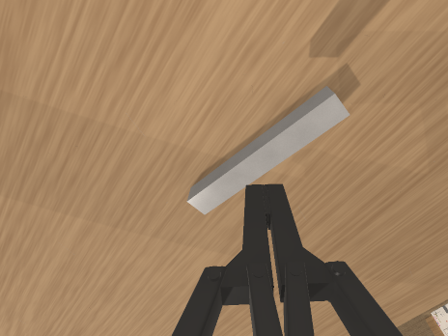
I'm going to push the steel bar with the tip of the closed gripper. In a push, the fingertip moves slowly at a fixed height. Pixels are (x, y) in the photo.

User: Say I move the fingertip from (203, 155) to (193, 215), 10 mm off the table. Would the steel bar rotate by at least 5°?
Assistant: Yes
